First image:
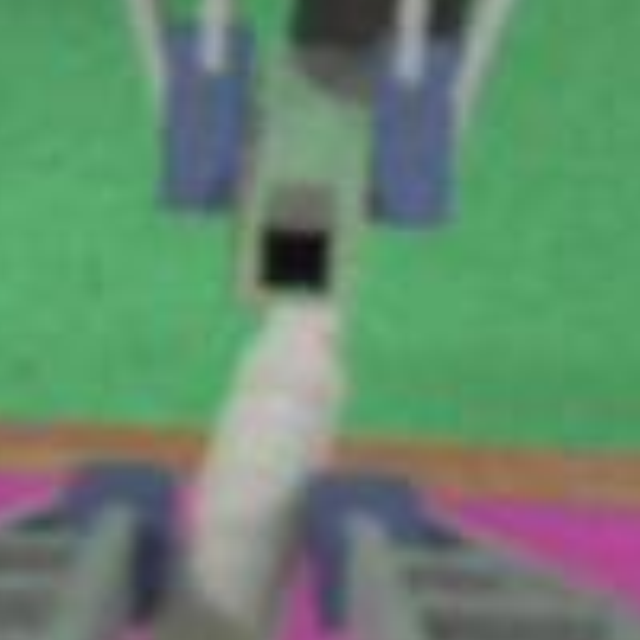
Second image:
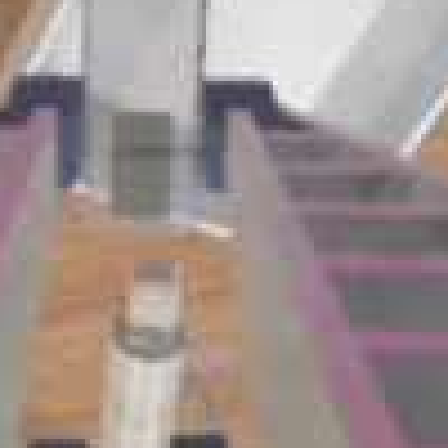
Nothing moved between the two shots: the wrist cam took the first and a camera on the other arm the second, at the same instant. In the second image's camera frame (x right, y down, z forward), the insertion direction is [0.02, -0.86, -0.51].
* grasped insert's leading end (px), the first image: (307, 329)
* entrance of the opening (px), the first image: (294, 260)
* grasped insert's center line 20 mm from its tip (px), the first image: (272, 445)
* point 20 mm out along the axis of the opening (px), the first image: (276, 372)
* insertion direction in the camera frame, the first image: [0.09, -0.54, 0.84]
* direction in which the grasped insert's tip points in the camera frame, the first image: [0.17, -0.50, 0.85]
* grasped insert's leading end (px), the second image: (156, 270)
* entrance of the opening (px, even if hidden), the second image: (140, 198)
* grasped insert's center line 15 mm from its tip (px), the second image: (144, 366)
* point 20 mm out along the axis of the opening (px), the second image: (137, 329)
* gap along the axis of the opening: 11.3 mm
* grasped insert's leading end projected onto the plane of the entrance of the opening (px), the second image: (158, 194)
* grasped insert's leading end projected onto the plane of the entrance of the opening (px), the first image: (316, 268)

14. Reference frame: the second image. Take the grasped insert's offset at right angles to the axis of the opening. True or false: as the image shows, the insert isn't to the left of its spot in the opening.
True

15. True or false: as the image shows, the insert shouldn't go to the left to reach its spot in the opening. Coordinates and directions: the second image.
False

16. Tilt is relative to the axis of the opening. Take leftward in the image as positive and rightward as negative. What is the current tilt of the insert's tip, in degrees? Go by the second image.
-4°

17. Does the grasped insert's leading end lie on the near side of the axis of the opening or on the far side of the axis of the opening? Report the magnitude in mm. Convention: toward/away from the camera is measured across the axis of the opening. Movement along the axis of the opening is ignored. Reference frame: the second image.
0.7 mm to the far side

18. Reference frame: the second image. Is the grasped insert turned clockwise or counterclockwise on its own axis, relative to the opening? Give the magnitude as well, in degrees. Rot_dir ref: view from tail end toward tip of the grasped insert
Can't tell exactly from this view: somewhere between 21° clockwise and 7° counterclockwise. I'd look again from closer, or from another side.

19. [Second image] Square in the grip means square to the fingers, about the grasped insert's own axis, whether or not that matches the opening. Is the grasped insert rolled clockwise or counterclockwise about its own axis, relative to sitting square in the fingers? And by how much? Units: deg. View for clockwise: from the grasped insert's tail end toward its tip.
Hard to tell from this view: somewhere between 7° clockwise and 20° counterclockwise. A closer look or another angle would help.

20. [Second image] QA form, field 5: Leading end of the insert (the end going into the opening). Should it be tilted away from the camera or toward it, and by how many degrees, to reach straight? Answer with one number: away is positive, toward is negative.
-2°

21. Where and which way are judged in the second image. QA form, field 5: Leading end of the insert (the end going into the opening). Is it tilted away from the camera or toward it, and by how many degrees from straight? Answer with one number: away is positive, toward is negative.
2°
